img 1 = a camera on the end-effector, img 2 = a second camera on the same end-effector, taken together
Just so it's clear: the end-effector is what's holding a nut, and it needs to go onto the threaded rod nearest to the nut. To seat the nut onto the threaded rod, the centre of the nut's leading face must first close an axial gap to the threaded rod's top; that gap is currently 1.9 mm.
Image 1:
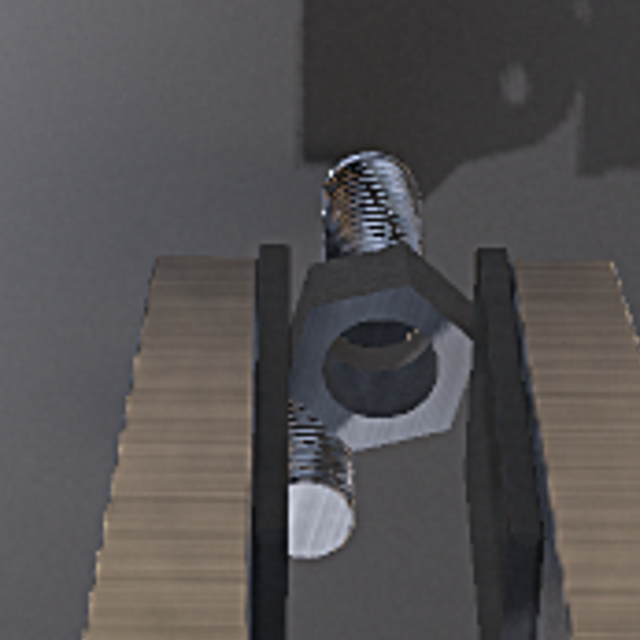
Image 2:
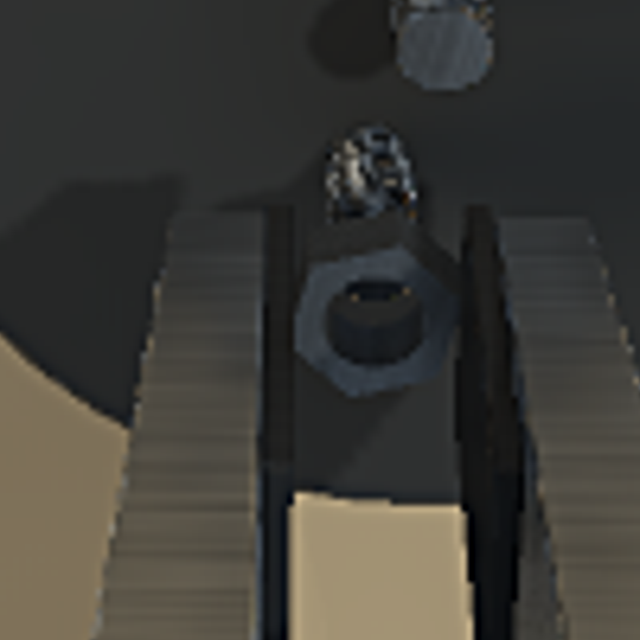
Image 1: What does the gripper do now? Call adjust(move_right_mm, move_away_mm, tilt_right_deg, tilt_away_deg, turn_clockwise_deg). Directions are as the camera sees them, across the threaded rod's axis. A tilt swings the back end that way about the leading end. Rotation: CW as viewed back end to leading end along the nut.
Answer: adjust(0.0, 0.1, 0, 0, 0)
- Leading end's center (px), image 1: (378, 322)
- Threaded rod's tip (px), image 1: (376, 306)
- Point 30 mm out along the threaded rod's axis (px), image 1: (392, 617)
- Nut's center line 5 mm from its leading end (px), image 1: (380, 368)
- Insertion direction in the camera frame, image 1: [0.01, -0.52, 0.85]
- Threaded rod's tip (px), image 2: (373, 264)
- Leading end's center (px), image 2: (373, 280)
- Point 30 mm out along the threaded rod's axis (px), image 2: (385, 545)
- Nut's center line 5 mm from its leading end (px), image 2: (375, 322)
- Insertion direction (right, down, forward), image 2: [0.02, -0.52, 0.85]
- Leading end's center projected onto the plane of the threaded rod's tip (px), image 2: (372, 265)
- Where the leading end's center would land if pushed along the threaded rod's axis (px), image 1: (377, 305)
